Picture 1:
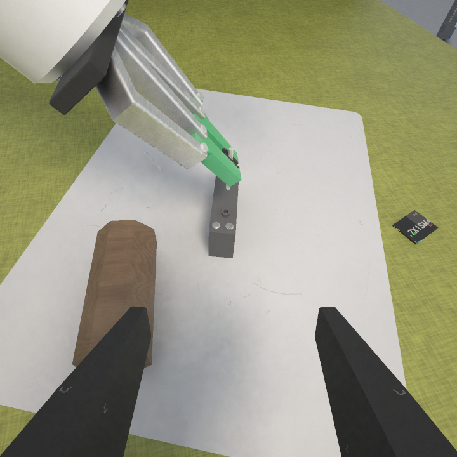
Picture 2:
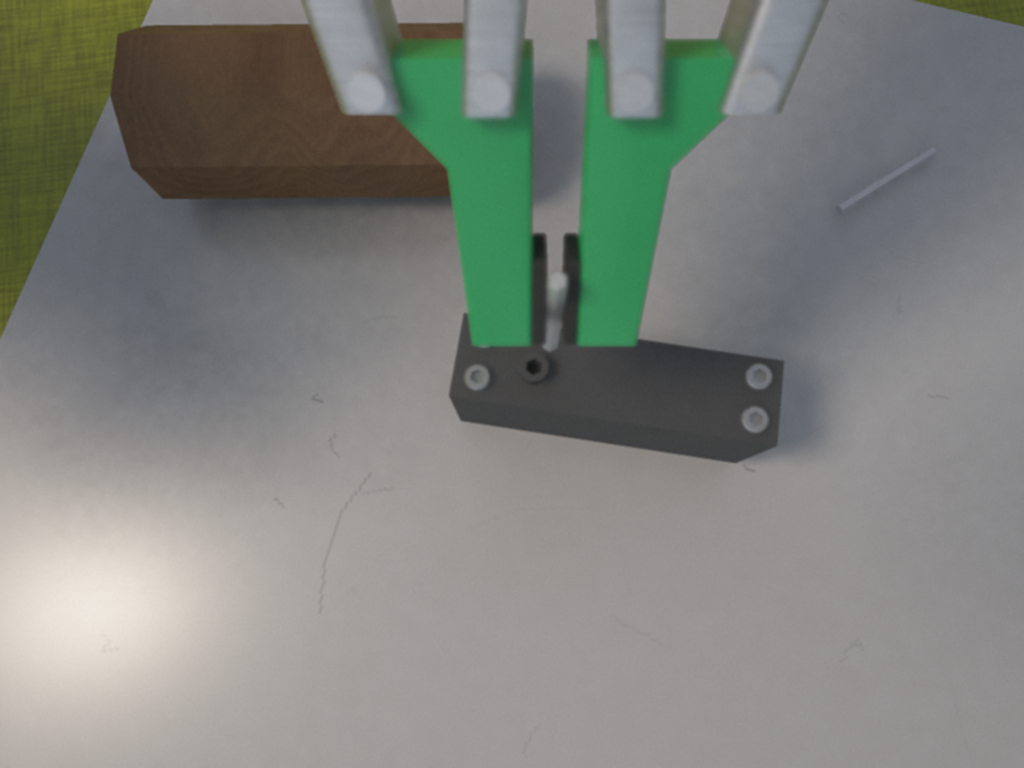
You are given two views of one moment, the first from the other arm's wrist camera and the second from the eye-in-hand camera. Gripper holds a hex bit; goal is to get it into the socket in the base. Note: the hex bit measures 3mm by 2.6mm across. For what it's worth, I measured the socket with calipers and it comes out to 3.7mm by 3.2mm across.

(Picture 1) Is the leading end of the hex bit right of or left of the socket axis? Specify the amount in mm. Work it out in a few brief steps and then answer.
Tip at [228, 188], socket at [225, 211]
Gap along the axis ≈ 20.2 mm
Pushed straight in, it lands at [226, 208]
Its miss has a component of 0.5 px right
Scale that way ≈ 1.38 px/mm
Offset = 0.5 / 1.38 = 0.4 mm
Answer: right, 0.4 mm
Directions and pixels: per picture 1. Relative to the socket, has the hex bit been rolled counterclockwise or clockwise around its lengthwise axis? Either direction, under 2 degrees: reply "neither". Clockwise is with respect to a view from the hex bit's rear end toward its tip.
counterclockwise
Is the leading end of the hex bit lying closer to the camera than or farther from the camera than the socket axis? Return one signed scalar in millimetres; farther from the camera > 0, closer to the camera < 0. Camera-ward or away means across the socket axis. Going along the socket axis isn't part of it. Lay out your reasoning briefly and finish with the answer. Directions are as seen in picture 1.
Picture 1: tip at [228, 188], socket at [225, 211]
Picture 2: tip at [549, 344], socket at [533, 366]
Let g be the gap along the axis, d the offset away from picture 1's camera, and s the offset to the right in picture 1
s ≈ 0.4 mm
In picture 1 it looks 15.4 mm out along the axis: 0.66 g + 0.75 d = 15.4
In picture 2 it looks 2.7 mm across the axis (right is positive): 1.0 d - 0.08 s = 2.7
Solving: g = 20.2 mm, d = 2.7 mm
Answer: 2.7
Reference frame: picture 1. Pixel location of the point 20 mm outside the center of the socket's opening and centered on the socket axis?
[227, 191]
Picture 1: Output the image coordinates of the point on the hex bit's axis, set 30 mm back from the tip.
[230, 152]
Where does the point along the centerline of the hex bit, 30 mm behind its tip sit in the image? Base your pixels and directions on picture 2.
[557, 287]
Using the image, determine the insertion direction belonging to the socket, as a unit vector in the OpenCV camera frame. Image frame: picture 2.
[-0.01, 0.22, 0.98]
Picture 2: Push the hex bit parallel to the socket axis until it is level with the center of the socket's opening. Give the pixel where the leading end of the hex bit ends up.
[546, 370]
